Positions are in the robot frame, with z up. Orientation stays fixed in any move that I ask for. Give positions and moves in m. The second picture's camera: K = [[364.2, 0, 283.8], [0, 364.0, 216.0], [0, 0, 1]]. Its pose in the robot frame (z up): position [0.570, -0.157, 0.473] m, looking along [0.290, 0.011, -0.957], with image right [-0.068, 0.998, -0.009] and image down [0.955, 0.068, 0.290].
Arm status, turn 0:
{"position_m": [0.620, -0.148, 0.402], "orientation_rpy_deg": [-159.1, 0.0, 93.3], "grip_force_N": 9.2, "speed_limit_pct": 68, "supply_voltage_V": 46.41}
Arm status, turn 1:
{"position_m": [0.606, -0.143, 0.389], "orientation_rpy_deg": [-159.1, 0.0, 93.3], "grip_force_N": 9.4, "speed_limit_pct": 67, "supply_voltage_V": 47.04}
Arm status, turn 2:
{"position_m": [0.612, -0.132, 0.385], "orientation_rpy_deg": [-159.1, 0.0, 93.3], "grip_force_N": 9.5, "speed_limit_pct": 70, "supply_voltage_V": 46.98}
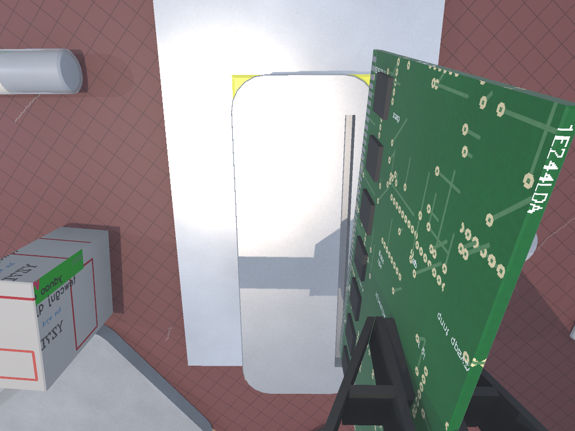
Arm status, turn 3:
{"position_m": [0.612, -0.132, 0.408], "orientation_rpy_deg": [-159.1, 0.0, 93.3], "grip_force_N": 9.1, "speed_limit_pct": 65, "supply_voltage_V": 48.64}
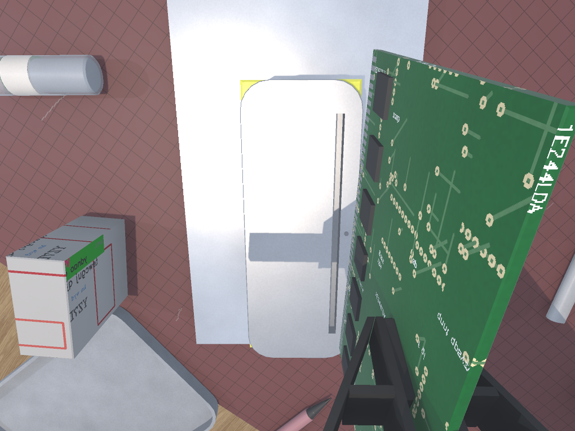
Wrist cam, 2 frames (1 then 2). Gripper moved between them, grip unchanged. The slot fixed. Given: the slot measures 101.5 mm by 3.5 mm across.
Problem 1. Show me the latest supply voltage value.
48.64 V

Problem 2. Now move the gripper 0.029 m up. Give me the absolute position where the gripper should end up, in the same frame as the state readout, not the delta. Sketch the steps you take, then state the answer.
Now at [0.612, -0.132, 0.408]
Move by [0.000, 0.000, 0.029]
x: 0.612 + 0.000 = 0.612
y: -0.132 + 0.000 = -0.132
z: 0.408 + 0.029 = 0.437
=> [0.612, -0.132, 0.437]

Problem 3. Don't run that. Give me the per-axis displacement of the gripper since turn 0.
[-0.008, 0.016, 0.006]

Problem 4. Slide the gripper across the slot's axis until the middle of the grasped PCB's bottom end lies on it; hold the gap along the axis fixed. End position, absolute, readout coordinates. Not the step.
[0.630, -0.130, 0.408]
